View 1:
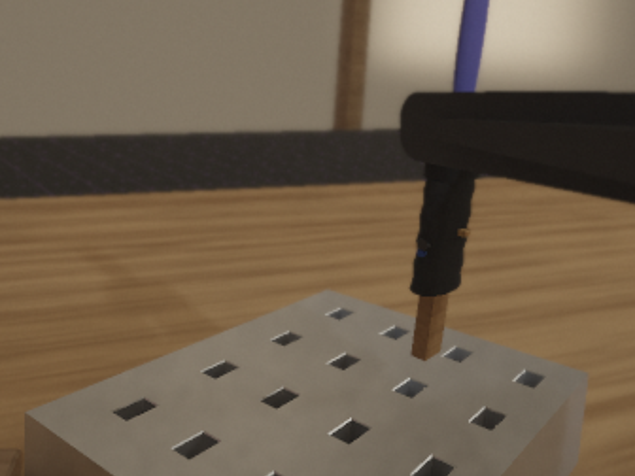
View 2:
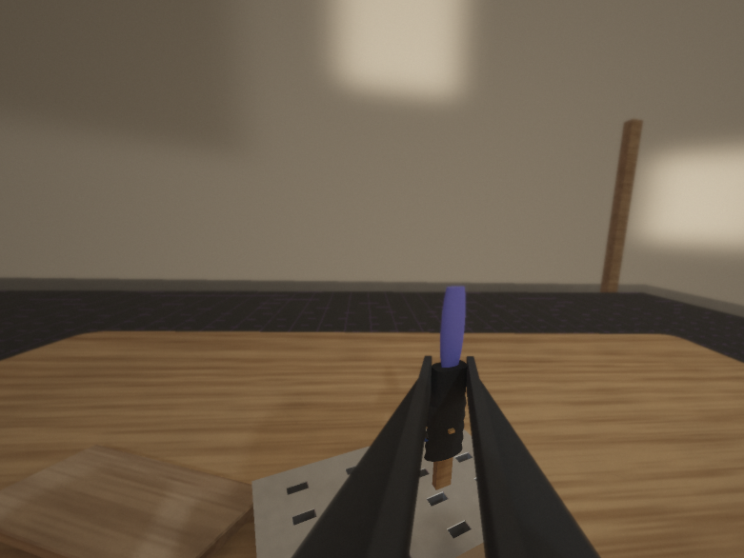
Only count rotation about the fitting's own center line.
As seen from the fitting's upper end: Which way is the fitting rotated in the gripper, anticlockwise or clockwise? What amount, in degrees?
anticlockwise, 29.8°

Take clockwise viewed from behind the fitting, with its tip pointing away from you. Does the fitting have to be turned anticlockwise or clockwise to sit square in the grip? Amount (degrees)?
clockwise, 29.8°
